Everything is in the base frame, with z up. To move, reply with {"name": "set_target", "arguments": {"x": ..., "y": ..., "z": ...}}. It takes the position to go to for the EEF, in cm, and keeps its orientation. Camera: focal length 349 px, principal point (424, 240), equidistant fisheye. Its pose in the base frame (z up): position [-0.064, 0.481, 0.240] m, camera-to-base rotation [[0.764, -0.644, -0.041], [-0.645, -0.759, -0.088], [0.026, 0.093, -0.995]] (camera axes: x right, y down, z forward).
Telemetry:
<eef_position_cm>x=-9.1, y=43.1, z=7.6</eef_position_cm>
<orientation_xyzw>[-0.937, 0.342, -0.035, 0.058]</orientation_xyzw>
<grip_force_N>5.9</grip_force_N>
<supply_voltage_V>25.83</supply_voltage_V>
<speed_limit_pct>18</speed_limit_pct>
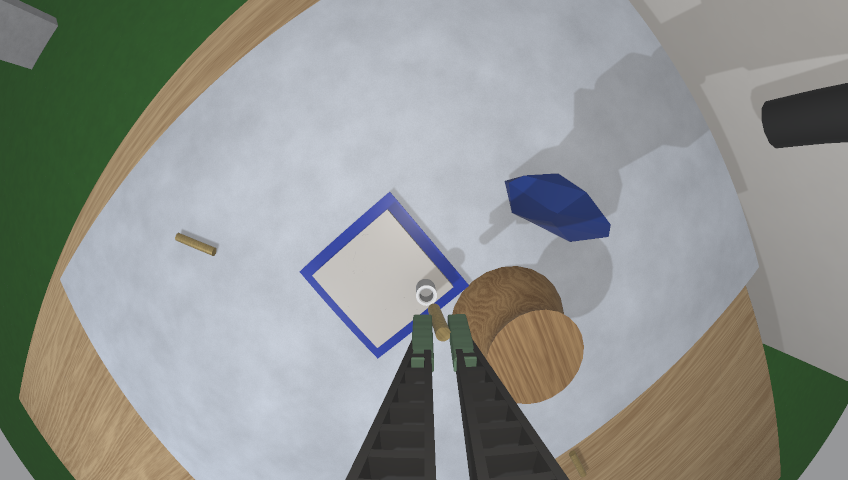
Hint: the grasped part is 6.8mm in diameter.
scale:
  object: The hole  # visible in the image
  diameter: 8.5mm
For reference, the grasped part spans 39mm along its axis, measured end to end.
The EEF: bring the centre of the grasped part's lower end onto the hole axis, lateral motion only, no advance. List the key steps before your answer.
Now at x=-9.1, y=43.1, z=7.6
Move by x=-0.1, y=0.4, z=0.0
x: -9.1 - 0.1 = -9.2
y: 43.1 + 0.4 = 43.5
z: 7.6 + 0.0 = 7.6
Answer: {"name": "set_target", "arguments": {"x": -9.2, "y": 43.5, "z": 7.6}}
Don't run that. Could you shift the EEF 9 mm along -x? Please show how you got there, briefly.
Now at x=-9.1, y=43.1, z=7.6
Move by x=-0.9, y=0.0, z=0.0
x: -9.1 - 0.9 = -10.0
y: 43.1 + 0.0 = 43.1
z: 7.6 + 0.0 = 7.6
Answer: {"name": "set_target", "arguments": {"x": -10.0, "y": 43.1, "z": 7.6}}
